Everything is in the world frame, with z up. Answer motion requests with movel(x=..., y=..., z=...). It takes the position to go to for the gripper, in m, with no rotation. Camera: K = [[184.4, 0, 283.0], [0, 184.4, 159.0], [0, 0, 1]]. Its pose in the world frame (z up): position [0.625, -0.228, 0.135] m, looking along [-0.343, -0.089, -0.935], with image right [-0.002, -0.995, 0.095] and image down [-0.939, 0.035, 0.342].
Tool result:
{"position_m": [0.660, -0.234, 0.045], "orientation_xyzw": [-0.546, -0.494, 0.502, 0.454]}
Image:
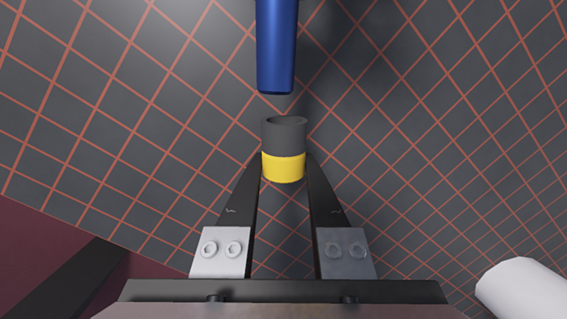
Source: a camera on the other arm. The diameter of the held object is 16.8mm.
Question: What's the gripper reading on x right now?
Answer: 0.660 m
